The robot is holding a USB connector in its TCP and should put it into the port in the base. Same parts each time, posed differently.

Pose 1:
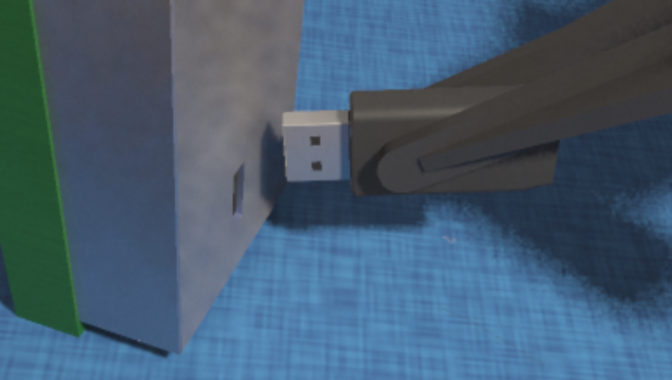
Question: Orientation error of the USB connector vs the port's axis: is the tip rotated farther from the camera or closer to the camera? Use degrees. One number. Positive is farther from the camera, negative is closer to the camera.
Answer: -11
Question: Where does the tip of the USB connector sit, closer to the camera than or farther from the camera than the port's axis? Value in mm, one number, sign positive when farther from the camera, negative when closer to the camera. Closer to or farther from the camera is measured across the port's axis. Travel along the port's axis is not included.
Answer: +5
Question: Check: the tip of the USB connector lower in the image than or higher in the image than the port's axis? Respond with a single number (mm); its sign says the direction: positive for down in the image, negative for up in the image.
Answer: -11
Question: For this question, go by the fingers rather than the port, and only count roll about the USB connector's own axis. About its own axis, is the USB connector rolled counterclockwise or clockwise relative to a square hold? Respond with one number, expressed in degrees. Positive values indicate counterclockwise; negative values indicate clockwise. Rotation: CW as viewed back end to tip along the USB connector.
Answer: 0
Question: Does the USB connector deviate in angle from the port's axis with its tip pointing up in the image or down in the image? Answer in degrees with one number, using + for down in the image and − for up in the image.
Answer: +19
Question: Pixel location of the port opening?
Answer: (238, 196)

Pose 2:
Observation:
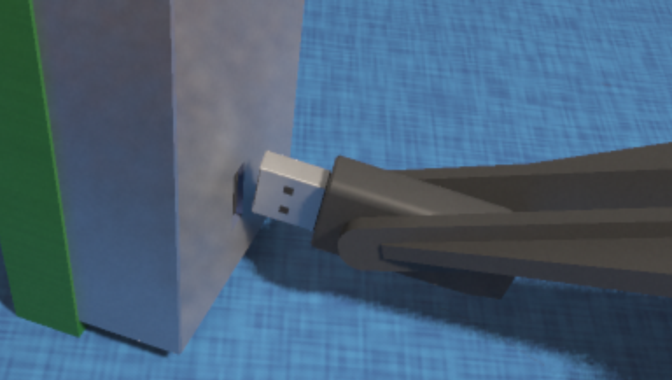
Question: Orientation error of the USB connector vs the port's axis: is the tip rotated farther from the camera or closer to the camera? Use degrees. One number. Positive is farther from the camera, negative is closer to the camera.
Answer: -11
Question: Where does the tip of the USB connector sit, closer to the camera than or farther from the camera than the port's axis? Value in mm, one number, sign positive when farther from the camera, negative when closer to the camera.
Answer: -1
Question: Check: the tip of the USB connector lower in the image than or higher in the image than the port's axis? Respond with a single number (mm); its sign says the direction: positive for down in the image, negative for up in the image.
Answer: -4
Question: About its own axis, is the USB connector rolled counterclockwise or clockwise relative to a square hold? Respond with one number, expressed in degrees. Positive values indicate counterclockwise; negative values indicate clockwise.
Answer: +10
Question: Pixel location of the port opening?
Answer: (238, 196)

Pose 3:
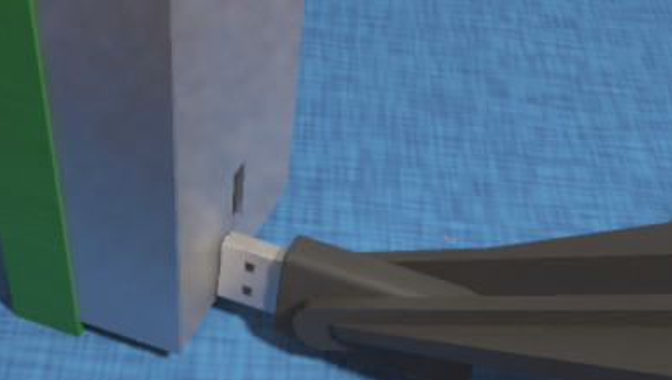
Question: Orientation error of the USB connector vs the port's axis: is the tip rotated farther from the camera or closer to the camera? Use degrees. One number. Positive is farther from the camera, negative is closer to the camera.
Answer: 0
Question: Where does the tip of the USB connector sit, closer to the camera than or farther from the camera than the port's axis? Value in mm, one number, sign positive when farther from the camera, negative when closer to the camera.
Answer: +1
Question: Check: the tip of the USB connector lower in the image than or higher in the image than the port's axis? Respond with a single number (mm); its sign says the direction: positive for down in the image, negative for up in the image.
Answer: +12
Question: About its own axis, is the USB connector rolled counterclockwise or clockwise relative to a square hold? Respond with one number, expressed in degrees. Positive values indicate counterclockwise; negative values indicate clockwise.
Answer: -7
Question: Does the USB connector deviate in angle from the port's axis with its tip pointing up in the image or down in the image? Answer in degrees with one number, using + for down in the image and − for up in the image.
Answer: 0
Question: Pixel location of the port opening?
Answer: (238, 196)

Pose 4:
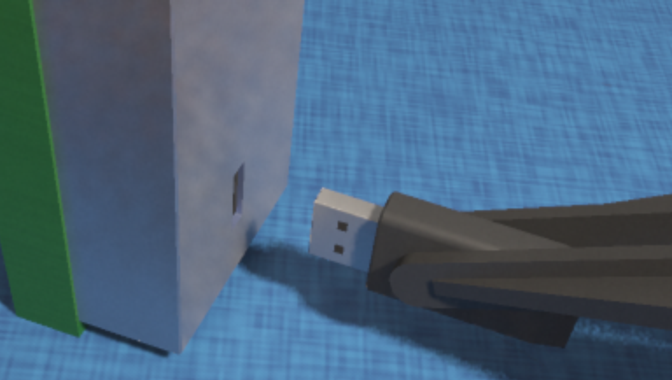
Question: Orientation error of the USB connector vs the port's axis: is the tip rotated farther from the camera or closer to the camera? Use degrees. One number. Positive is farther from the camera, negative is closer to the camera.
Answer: 0
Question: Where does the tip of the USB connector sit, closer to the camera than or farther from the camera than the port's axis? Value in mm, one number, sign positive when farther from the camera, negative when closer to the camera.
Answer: 0
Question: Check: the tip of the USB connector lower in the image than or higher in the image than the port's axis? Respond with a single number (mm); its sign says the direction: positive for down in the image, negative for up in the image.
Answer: 0
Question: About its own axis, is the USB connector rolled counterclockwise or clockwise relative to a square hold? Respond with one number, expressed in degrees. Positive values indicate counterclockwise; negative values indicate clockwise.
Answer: 0
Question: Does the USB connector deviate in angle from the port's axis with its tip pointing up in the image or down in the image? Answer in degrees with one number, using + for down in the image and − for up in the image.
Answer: 0
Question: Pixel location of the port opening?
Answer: (238, 196)

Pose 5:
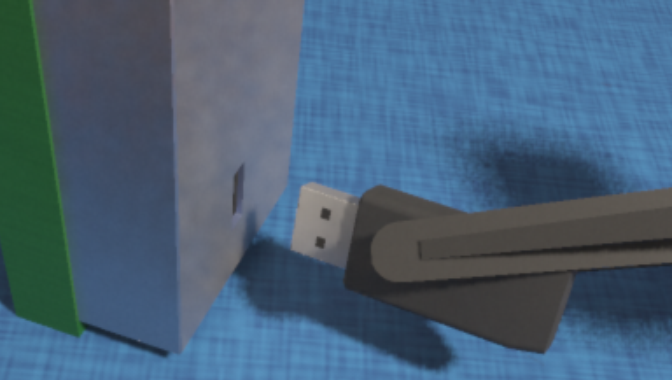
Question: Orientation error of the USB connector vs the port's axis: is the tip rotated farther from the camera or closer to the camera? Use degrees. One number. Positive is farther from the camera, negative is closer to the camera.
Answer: +11
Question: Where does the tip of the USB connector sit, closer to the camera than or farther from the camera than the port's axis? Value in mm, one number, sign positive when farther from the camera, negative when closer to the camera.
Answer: 0
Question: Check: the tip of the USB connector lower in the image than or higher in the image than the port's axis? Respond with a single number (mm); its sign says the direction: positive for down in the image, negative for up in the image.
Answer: 0
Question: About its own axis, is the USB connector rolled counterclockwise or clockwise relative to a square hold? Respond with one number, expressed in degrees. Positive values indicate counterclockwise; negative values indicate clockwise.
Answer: +21
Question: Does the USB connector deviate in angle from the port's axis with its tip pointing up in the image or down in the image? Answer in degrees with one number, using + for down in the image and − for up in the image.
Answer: -1
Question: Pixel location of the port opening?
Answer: (238, 196)
